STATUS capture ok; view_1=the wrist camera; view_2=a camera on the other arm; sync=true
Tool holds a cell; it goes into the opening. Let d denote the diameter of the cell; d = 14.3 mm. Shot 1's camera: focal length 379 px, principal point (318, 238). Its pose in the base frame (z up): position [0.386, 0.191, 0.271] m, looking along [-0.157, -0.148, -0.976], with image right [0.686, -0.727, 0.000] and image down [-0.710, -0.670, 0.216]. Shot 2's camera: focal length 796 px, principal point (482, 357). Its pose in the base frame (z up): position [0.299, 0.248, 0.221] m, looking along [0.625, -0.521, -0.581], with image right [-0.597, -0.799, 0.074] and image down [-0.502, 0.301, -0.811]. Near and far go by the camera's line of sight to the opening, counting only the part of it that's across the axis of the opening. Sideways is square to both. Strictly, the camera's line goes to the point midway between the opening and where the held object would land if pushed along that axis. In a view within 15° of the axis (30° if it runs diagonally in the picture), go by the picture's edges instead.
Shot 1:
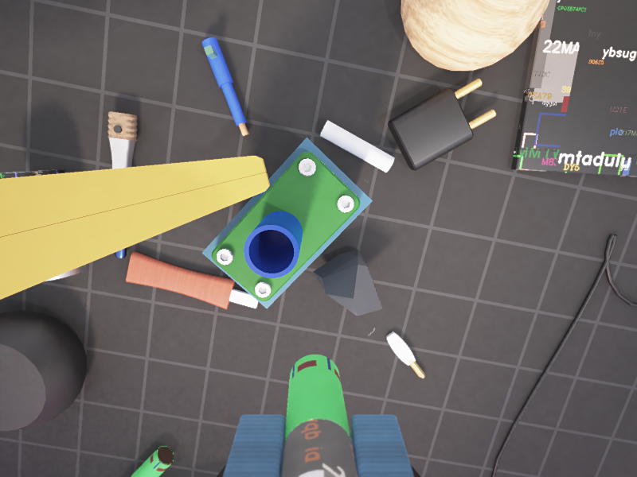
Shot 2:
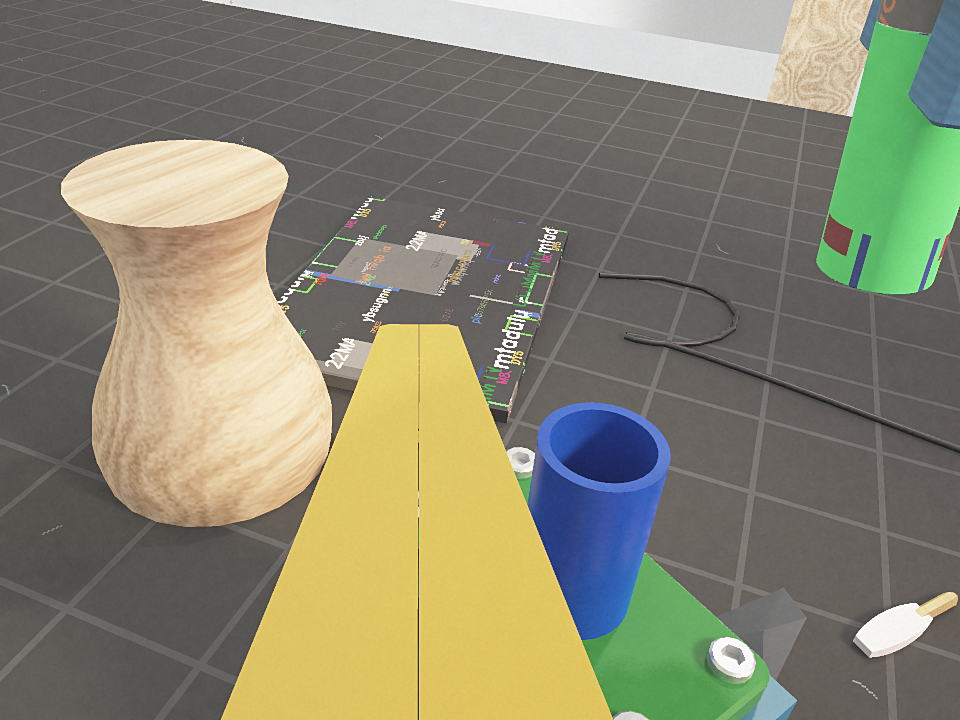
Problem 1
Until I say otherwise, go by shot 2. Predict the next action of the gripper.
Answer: Tilt the cell's tail end 5.0 degrees right, pivoting on its tip. Move the cell 26.5 mm left and 21.7 mm closer to the camera. Then guide it straight in.
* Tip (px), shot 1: (314, 377)
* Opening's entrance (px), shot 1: (271, 251)
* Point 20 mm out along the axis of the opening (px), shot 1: (262, 269)
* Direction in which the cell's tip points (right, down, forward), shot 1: [-0.03, -0.14, 0.99]
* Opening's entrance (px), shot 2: (603, 444)
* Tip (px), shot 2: (873, 270)
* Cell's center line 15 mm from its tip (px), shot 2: (905, 160)
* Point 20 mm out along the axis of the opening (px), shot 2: (629, 324)
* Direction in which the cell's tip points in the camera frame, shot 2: [0.00, 0.84, 0.54]
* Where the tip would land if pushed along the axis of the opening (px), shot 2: (813, 415)
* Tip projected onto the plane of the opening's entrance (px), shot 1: (315, 336)
